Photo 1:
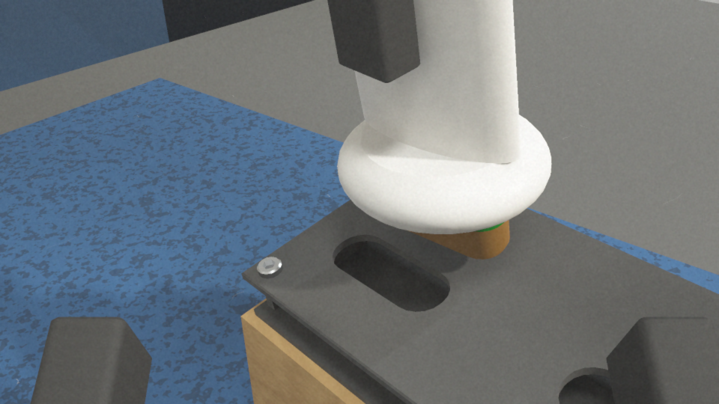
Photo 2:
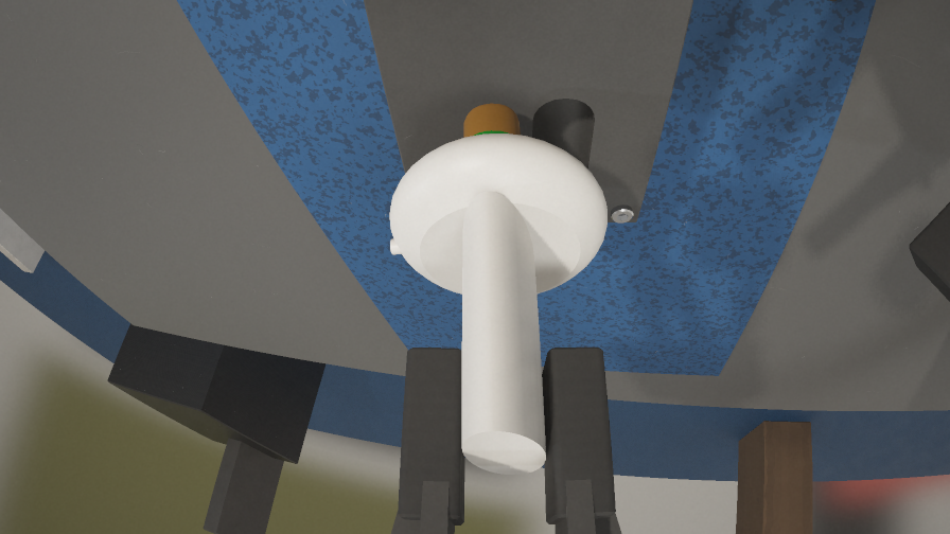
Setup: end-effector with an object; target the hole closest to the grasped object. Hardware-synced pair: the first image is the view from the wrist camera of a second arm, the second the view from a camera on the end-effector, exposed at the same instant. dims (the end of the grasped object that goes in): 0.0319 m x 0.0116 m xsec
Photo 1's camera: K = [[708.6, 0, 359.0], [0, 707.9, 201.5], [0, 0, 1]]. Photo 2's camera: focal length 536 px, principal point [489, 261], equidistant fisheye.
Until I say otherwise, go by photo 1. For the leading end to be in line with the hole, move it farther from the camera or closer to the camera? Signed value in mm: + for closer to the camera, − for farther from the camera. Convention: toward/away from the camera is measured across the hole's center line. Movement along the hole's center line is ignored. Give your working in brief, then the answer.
Photo 1: leading end at [449, 229], hole at [388, 270]
Photo 2: leading end at [496, 152], hole at [561, 152]
Let g be the gap along the axis, d the offset away from photo 1's camera, and s the offset to the right in photo 1
s ≈ 16.0 mm
In photo 1 it looks 7.2 mm out along the axis: 0.74 g + 0.68 d - 0.04 s = 7.2
In photo 2 it looks -14.4 mm across the axis (right is positive): -0.76 d - 0.65 s = -14.4
Solving: g = 5.8 mm, d = 5.3 mm
Answer: 5.3
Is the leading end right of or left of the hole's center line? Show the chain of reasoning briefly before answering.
Leading end at [449, 229], hole at [388, 270]
Gap along the axis ≈ 5.9 mm
Pushed straight in, it lands at [451, 247]
Its miss has a component of 65.1 px right
Scale that way ≈ 4.07 px/mm
Offset = 65.1 / 4.07 = 16.0 mm
Answer: right
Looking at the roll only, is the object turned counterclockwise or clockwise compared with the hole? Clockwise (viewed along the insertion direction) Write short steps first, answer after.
Across its leading end, its midline runs from [402, 210] to [502, 251]
Matched to the hole, that would run from [405, 208] to [499, 253]
So it's rolled about 4° counterclockwise
Answer: counterclockwise
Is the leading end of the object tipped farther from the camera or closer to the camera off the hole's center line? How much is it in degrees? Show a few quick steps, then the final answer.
If it were straight, the object would be seen about 50° from end-on
It's seen about 50° from end-on
Its rear end leans 50 - 50 = 0°
Answer: 0°
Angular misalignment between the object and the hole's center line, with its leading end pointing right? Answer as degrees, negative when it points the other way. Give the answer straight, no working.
2
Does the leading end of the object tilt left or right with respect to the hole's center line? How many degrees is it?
right, 2°
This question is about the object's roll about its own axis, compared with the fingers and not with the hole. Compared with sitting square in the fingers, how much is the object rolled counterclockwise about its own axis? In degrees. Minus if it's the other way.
7
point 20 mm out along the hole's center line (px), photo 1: [377, 206]
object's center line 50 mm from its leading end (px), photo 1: [423, 40]
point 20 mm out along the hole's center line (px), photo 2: [568, 218]
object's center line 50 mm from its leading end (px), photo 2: [503, 364]
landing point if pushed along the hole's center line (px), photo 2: [496, 134]
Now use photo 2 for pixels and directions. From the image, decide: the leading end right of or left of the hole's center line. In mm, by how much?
left, 15.0 mm
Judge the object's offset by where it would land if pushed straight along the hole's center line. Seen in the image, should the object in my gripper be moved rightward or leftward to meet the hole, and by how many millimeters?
Rightward, 15.0 mm
